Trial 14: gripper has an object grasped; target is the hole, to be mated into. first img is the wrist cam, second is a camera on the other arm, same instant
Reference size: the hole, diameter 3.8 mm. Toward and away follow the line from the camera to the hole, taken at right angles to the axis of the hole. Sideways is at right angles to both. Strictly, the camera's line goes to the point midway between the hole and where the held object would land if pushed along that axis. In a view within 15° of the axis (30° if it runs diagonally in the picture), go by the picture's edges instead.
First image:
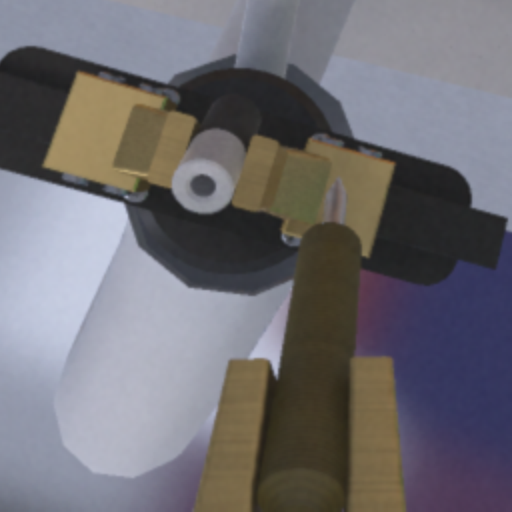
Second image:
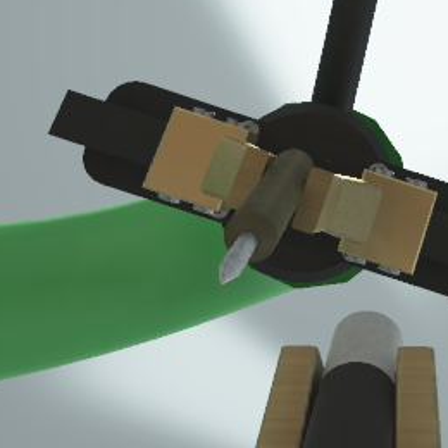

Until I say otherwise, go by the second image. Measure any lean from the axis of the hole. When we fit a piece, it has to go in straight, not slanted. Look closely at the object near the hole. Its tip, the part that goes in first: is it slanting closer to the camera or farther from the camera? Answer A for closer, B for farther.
A
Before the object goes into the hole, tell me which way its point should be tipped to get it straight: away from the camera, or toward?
Away
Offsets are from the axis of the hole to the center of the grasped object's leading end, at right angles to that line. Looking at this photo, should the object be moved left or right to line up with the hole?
It should be moved right.
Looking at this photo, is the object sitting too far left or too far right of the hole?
It's sitting too far left.
